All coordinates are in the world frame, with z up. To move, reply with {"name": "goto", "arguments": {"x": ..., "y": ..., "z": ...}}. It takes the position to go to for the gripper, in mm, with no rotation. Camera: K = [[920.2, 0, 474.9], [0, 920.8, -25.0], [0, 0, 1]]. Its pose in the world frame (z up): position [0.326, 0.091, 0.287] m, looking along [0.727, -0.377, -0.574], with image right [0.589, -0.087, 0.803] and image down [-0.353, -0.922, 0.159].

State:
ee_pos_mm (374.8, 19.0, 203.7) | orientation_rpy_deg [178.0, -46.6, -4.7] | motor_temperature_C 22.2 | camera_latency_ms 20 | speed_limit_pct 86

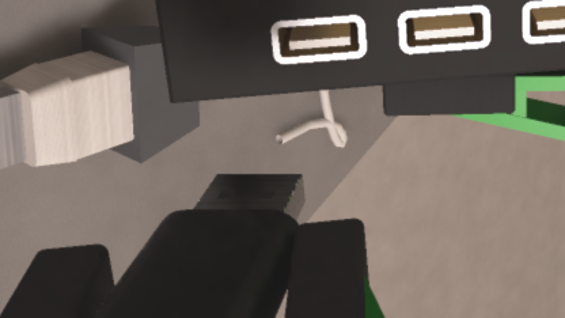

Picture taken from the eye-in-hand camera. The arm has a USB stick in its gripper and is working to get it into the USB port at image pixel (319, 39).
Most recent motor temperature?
22.2 C

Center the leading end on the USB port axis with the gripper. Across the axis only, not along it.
{"name": "goto", "arguments": {"x": 381.4, "y": 30.0, "z": 209.1}}
